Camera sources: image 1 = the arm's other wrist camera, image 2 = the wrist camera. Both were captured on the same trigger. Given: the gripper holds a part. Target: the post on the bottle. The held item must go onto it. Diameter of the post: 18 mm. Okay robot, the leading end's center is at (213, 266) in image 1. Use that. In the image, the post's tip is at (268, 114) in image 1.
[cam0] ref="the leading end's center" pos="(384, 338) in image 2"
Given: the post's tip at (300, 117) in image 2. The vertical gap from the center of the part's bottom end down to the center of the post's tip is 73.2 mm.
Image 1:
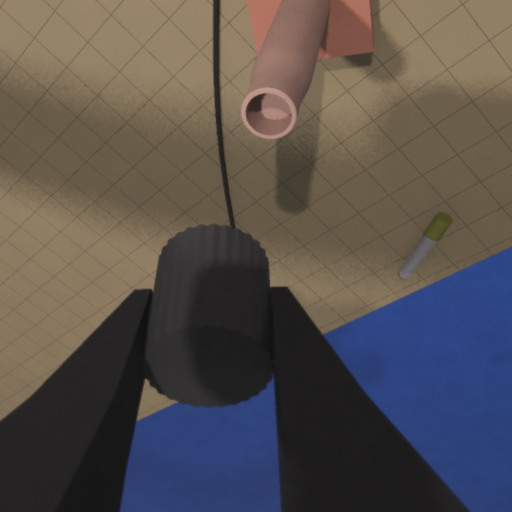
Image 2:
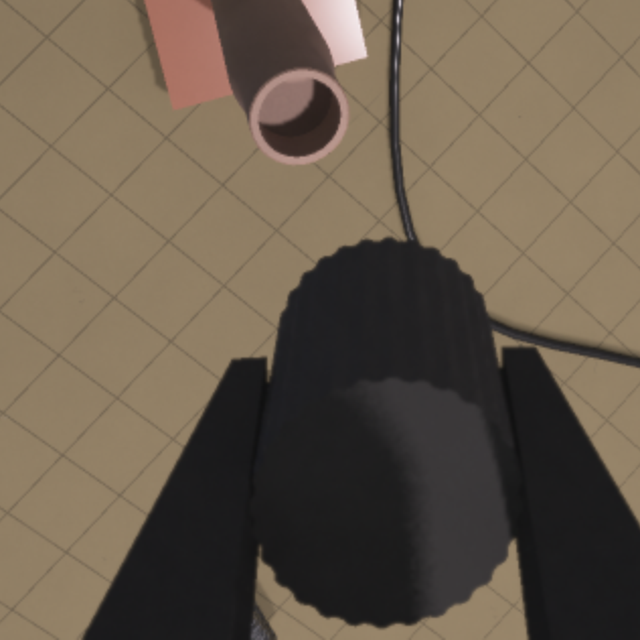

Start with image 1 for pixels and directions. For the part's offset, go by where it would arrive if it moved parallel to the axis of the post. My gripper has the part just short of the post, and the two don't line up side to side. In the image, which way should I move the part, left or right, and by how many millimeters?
Right, 1 mm
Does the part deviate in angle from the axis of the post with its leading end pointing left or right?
Left
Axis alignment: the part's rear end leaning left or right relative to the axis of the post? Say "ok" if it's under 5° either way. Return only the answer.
Right
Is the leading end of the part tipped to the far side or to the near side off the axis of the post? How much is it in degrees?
3° to the far side
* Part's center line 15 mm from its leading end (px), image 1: (210, 317)
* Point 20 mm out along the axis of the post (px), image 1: (257, 147)
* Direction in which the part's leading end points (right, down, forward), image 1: [0.00, -0.65, 0.76]
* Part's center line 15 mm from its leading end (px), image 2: (386, 418)
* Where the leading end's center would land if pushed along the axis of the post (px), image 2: (301, 125)
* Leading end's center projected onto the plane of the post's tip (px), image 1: (267, 110)
